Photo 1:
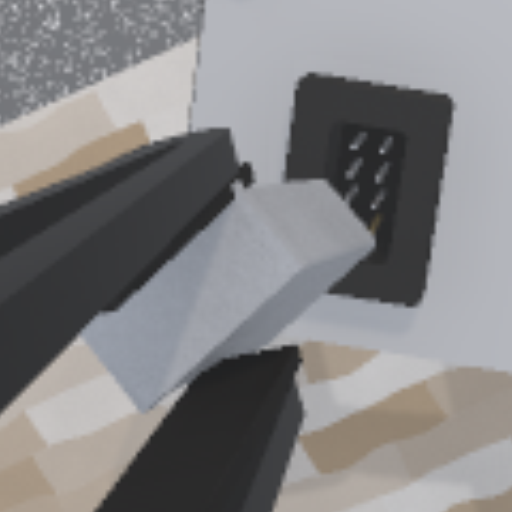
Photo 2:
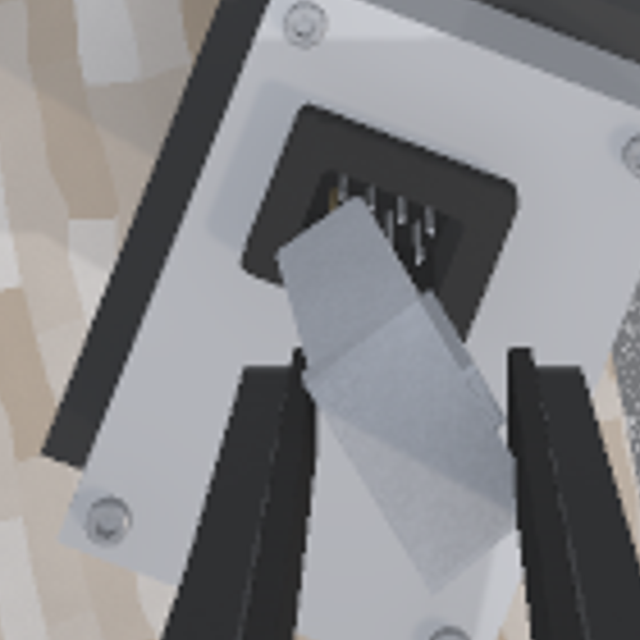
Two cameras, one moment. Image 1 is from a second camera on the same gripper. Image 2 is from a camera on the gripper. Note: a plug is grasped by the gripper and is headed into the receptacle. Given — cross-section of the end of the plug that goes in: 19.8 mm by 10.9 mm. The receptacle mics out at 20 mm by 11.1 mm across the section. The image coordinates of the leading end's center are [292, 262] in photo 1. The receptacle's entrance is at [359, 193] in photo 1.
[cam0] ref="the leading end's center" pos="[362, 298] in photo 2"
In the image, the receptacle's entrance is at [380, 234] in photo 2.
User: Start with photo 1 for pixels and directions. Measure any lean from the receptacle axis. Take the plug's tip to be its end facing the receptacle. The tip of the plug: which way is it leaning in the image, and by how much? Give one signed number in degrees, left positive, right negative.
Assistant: -7.7°
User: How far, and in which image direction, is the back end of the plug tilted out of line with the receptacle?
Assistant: 7.7° to the left
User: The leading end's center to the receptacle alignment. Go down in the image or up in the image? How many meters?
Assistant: up, 0.003 m
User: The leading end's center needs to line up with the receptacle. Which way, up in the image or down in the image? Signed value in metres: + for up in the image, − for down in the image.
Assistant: 0.003
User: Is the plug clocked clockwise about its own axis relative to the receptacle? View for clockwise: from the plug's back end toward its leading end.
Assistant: yes
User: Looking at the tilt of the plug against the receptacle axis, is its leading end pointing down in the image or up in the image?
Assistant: down
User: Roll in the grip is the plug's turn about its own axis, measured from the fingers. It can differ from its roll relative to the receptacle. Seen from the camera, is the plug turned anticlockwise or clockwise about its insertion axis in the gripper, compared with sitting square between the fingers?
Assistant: Anticlockwise
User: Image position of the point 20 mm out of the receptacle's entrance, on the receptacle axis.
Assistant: [334, 231]
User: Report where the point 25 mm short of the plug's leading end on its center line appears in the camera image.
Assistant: [203, 290]
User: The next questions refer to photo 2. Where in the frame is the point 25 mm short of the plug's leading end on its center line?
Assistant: [414, 421]
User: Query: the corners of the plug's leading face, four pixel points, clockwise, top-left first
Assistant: [273, 253], [358, 192], [448, 342], [365, 406]
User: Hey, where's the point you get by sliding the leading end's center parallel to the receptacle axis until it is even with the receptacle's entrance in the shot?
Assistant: [367, 197]
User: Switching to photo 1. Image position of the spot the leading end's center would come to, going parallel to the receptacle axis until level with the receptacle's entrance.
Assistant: [329, 212]
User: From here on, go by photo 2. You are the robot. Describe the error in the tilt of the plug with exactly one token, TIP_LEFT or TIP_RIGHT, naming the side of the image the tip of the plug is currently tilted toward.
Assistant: TIP_LEFT
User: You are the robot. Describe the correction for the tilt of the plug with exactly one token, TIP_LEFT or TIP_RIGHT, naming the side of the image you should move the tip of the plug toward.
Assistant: TIP_RIGHT
